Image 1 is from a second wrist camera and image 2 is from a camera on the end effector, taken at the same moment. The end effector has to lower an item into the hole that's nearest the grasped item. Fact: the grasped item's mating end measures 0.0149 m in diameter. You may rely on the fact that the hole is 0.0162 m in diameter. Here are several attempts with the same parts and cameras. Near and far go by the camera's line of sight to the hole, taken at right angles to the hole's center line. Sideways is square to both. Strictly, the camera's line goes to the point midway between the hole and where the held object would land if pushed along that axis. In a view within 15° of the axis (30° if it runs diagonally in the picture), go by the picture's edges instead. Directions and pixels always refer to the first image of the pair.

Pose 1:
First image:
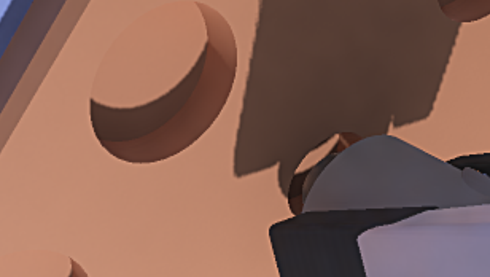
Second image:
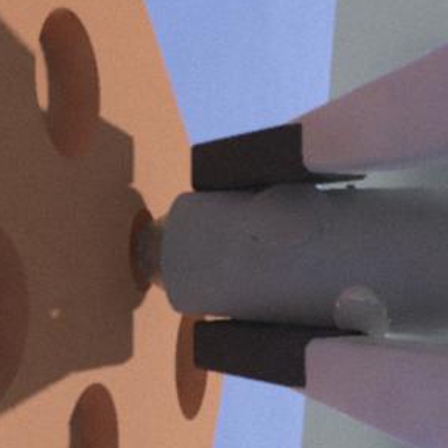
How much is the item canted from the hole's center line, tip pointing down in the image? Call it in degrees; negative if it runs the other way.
2
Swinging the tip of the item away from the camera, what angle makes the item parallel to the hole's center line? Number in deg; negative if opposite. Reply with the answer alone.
-4
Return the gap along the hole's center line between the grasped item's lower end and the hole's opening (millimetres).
0.6

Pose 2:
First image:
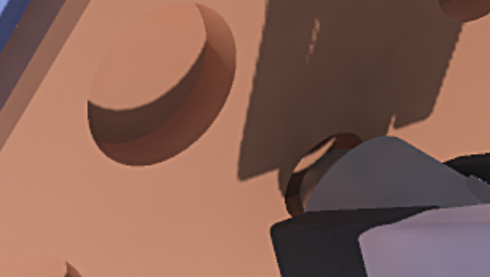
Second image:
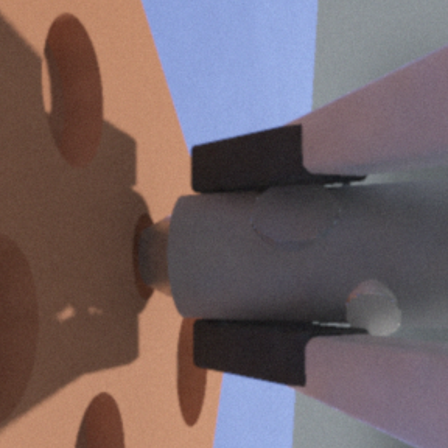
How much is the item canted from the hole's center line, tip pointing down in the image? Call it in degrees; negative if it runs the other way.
0
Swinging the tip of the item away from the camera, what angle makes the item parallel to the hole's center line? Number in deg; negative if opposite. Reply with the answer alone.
0
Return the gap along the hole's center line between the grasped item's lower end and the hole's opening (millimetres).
0.2

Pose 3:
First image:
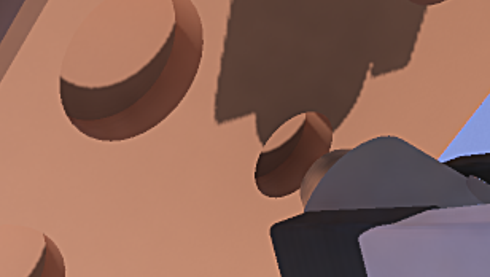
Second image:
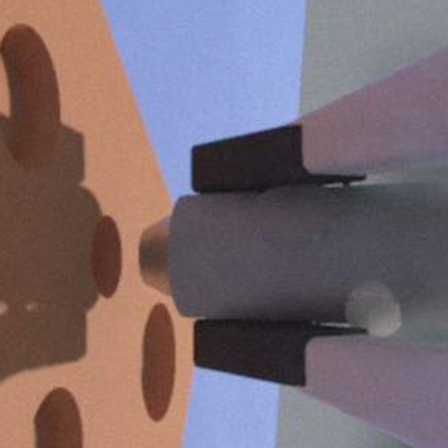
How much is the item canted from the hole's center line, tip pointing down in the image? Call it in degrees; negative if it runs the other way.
0
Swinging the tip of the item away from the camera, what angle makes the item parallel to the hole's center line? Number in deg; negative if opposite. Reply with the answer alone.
0
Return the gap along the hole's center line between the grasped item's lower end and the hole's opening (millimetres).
7.6

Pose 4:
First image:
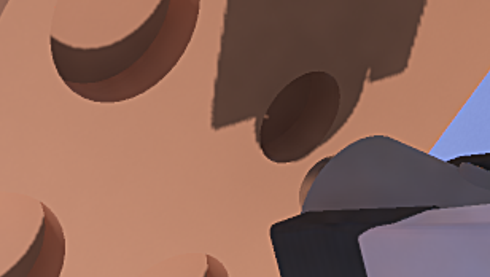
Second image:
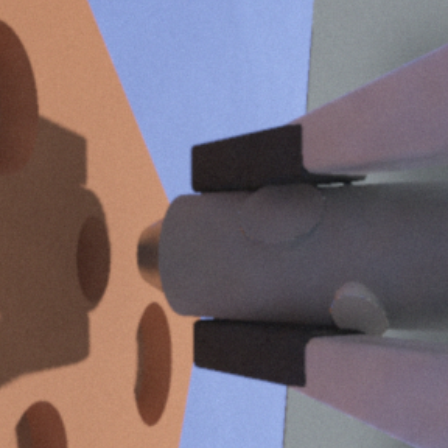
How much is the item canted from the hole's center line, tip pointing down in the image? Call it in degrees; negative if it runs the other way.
5
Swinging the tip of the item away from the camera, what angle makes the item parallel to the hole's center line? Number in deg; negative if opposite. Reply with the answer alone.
-5
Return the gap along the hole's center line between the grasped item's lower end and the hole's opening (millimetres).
7.1

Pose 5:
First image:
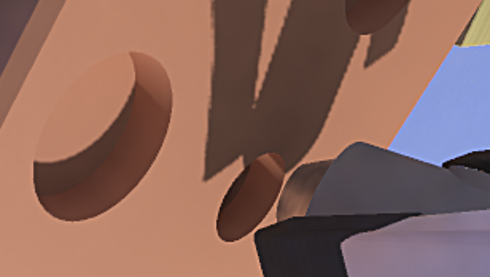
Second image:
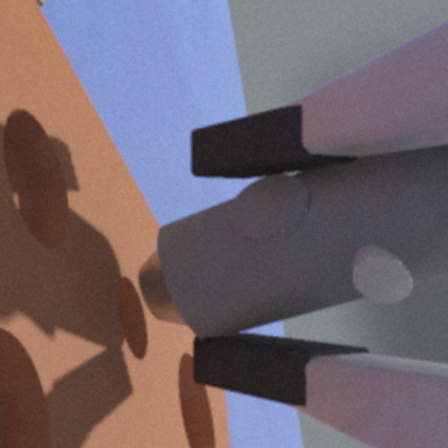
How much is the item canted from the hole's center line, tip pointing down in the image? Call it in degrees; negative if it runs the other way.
9
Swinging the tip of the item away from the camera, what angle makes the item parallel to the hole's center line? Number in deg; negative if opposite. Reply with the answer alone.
3
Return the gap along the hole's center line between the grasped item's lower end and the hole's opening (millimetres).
5.0

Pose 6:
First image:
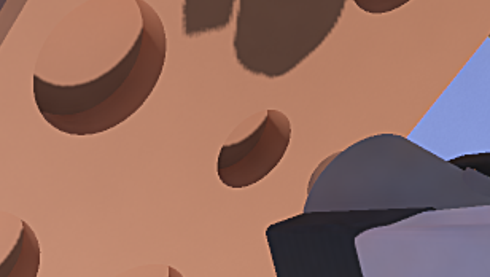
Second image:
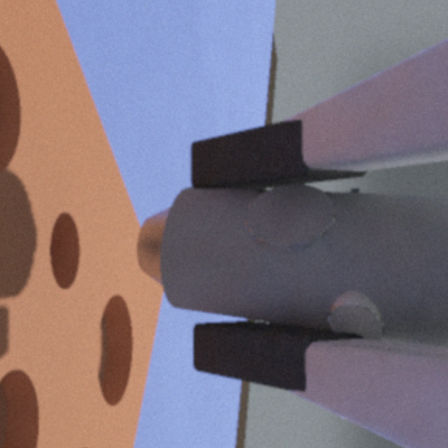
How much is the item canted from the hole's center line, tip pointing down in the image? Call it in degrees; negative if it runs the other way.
1
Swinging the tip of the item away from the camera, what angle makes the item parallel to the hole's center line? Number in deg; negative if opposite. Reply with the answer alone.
-9
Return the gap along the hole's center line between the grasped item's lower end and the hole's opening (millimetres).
18.4
